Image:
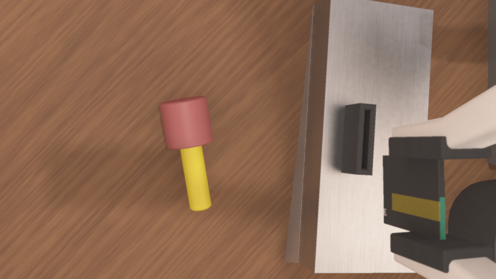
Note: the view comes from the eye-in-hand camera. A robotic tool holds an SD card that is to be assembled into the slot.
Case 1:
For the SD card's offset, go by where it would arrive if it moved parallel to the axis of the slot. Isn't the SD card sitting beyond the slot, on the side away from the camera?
No

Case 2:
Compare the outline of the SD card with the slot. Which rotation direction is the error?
Counterclockwise

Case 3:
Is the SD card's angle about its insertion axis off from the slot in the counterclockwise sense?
Yes.

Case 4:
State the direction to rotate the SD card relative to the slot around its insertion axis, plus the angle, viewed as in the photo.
clockwise, 4.7°

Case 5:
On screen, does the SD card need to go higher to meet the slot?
Yes

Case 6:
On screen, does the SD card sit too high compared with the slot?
No

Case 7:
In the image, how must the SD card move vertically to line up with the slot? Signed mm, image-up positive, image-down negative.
+18.3 mm
